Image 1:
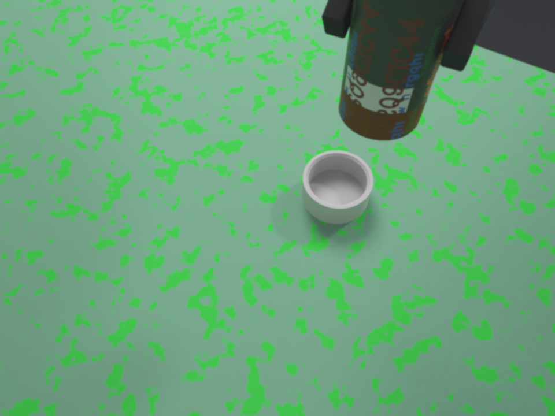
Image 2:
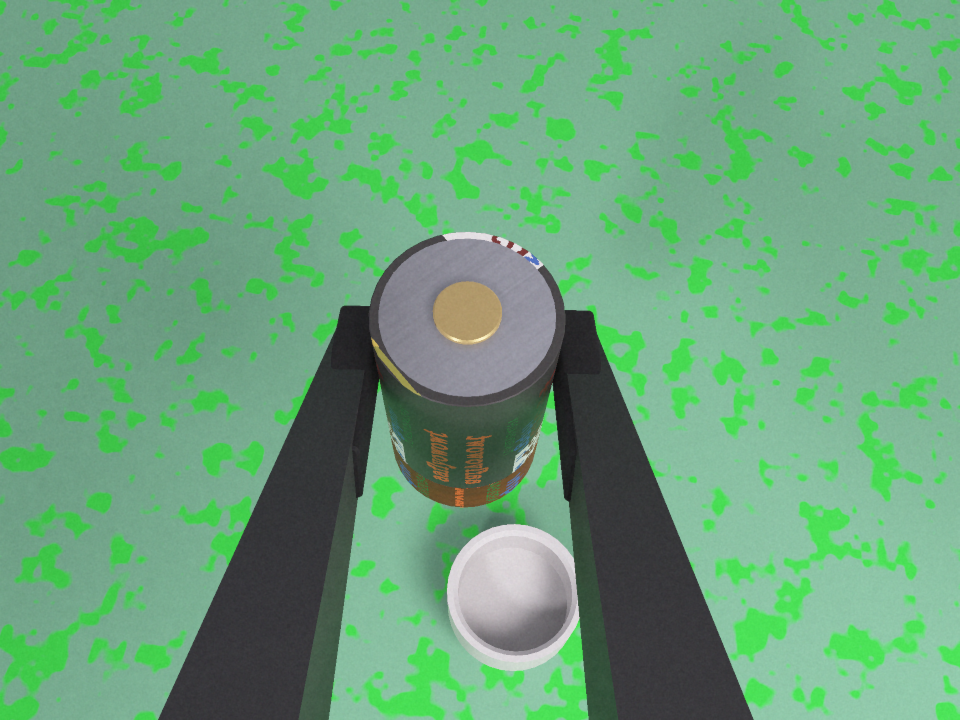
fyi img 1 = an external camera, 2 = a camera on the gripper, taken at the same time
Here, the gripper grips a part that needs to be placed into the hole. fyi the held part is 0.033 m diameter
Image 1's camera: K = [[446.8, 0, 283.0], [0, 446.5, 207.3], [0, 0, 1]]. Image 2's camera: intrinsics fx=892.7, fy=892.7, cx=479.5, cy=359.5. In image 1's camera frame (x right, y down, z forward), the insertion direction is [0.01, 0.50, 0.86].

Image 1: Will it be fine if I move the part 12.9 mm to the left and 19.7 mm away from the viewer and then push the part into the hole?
Yes. It's already straight, so go ahead.
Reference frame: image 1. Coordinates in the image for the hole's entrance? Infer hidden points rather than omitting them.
x=337, y=178
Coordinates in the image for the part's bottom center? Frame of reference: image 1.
x=379, y=110
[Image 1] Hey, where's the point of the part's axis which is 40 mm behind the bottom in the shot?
x=400, y=23
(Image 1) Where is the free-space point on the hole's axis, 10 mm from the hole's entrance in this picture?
x=339, y=168
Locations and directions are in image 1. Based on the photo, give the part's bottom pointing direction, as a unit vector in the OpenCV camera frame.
[0.00, 0.53, 0.85]
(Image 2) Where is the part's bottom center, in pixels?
x=464, y=437
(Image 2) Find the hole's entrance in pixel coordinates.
x=515, y=590
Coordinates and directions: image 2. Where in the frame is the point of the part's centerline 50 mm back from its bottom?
x=466, y=342
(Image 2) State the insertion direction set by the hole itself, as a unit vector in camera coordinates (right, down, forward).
[-0.02, 0.45, 0.89]
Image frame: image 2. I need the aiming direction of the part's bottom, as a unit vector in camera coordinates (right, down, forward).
[-0.02, 0.42, 0.91]
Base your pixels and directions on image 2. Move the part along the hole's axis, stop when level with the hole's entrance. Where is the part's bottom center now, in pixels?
x=462, y=535
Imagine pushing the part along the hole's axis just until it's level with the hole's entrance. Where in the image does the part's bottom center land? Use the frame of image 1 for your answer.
x=354, y=210
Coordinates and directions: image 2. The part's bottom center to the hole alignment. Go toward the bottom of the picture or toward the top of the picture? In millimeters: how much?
down, 17.1 mm
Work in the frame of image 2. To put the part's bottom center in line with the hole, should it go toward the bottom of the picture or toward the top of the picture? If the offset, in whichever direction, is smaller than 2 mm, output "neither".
down
